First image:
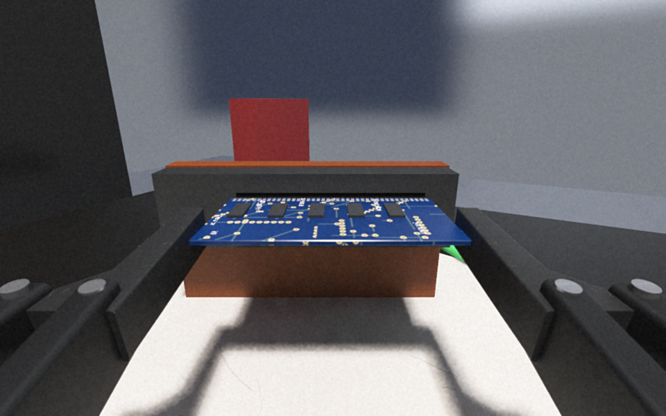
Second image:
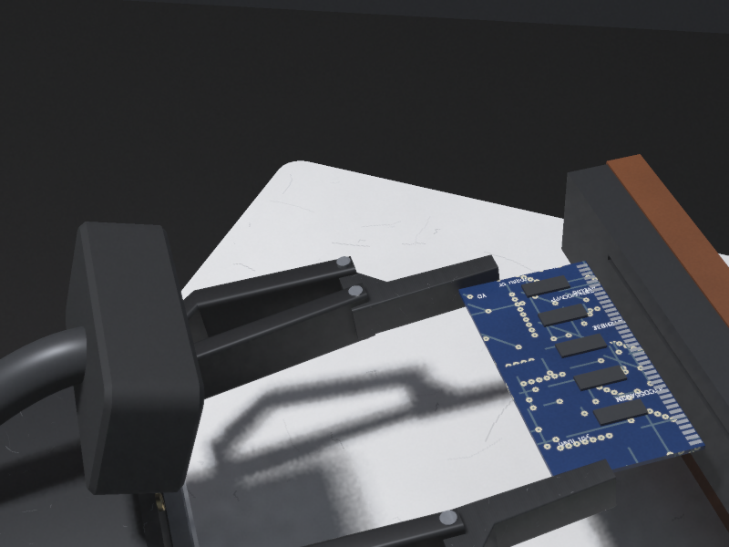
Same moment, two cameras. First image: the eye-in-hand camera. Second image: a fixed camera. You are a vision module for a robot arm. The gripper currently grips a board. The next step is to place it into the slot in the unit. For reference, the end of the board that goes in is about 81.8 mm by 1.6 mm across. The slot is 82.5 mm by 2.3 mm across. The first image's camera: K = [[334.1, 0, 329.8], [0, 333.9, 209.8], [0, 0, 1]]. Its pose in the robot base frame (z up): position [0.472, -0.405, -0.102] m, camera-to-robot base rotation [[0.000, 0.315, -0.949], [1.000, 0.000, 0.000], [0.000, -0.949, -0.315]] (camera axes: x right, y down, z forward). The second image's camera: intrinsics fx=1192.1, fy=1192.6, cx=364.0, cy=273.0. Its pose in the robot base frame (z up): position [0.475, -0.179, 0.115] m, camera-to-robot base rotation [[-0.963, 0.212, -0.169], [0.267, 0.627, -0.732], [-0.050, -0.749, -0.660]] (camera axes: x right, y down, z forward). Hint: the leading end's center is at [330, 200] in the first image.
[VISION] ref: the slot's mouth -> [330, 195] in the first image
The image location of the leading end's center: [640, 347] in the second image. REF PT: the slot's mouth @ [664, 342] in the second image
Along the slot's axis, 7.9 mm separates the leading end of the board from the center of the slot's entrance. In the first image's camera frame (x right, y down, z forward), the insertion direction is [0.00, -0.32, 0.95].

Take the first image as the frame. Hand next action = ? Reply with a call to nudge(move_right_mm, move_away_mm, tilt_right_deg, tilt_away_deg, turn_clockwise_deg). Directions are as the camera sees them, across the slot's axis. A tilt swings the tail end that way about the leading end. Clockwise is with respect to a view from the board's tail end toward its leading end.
nudge(0.1, 0.2, 0, 0, 0)
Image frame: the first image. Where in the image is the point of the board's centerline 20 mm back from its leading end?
[330, 216]
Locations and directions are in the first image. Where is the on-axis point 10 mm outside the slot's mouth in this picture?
[330, 202]
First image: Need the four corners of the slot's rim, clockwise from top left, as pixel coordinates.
[238, 192], [422, 192], [422, 197], [239, 197]
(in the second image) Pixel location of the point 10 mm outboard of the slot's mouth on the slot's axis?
[634, 349]
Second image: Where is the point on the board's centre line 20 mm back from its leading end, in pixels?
[578, 362]
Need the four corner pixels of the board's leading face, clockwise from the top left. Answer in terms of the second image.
[588, 264], [702, 440], [701, 444], [587, 267]
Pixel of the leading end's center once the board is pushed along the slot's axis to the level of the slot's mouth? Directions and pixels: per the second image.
[664, 341]
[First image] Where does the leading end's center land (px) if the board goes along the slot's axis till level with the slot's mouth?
[330, 194]
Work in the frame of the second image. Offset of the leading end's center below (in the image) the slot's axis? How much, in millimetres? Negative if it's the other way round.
0
